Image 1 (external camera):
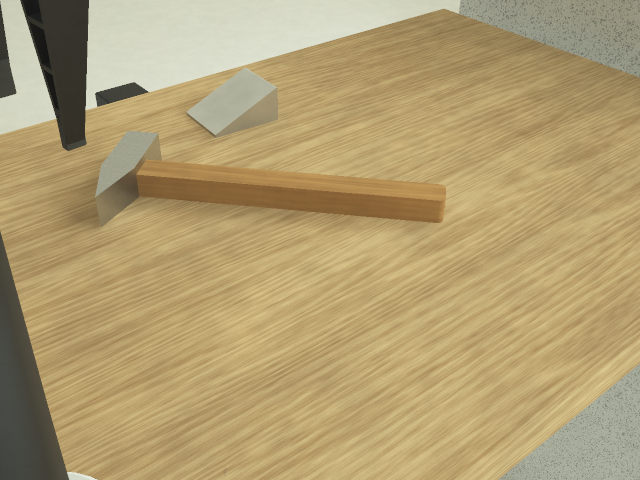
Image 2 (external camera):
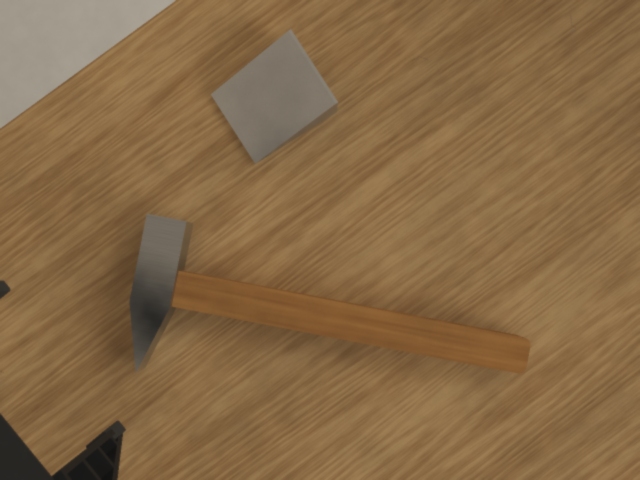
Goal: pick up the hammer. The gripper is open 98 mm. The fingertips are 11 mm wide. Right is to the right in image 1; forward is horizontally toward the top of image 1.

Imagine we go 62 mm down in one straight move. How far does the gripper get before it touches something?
All the way
